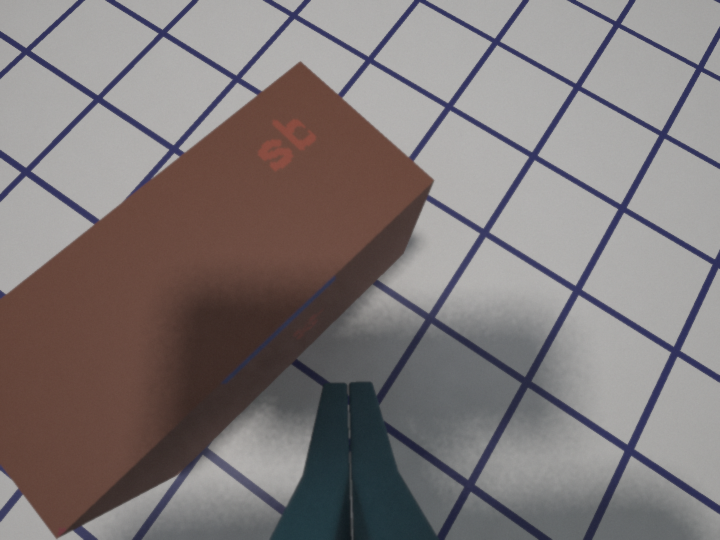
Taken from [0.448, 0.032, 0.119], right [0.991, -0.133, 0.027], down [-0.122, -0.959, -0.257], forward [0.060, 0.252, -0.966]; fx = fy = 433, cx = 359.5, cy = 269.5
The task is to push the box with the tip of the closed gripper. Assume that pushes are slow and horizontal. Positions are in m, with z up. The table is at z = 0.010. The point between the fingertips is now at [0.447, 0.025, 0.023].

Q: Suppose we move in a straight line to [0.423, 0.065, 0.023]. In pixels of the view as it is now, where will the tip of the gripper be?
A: [226, 250]

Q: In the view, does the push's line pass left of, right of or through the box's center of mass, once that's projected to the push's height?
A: Right of it

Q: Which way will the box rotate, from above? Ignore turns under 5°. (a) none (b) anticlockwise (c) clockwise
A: b
